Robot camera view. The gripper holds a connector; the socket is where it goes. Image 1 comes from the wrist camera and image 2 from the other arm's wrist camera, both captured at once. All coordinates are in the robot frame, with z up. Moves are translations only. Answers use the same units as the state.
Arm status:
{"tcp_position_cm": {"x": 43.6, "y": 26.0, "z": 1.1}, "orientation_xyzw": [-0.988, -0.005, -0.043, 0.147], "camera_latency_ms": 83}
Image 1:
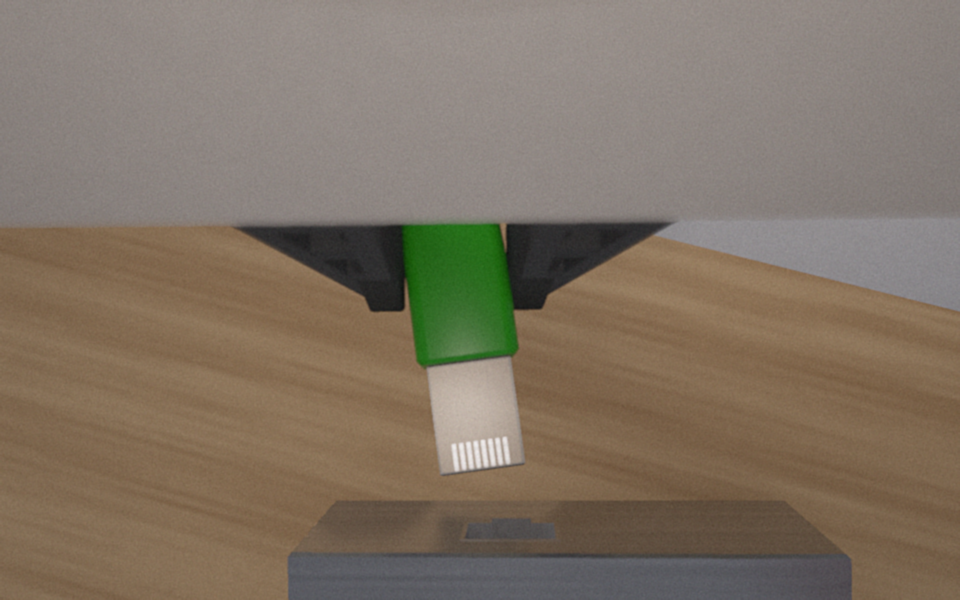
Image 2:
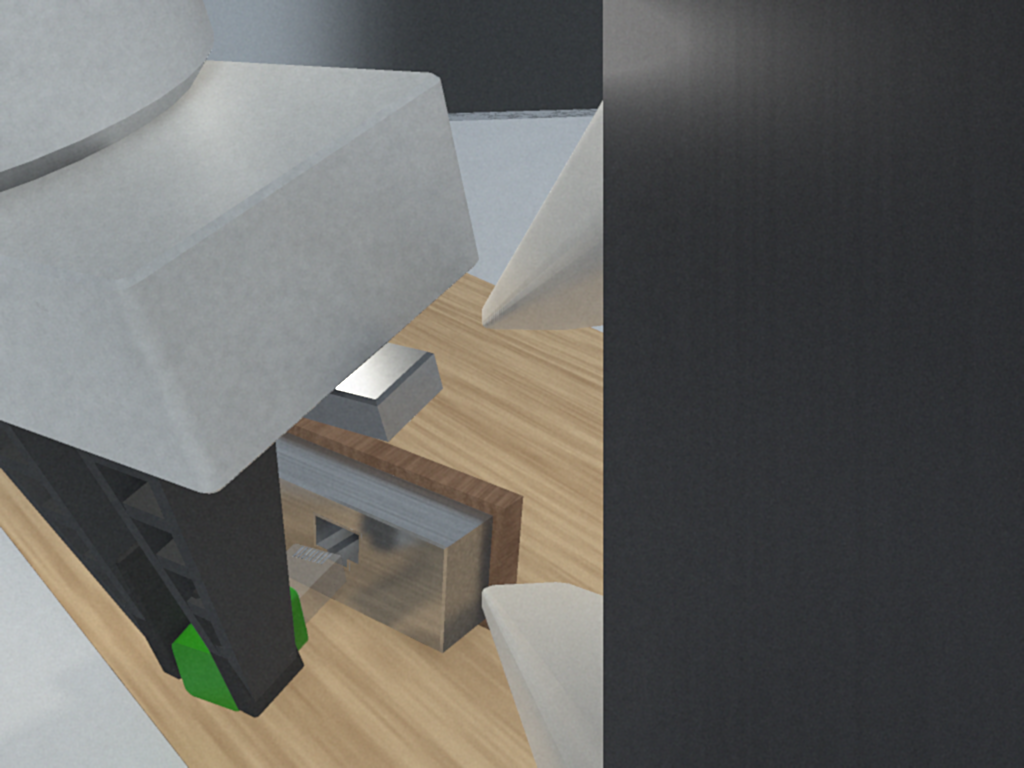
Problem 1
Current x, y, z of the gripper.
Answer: {"x": 43.6, "y": 26.0, "z": 1.1}
